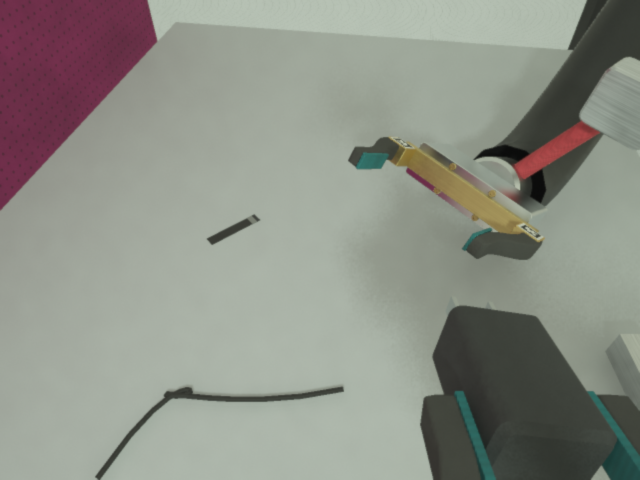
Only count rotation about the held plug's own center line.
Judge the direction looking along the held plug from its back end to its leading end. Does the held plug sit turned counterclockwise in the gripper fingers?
no
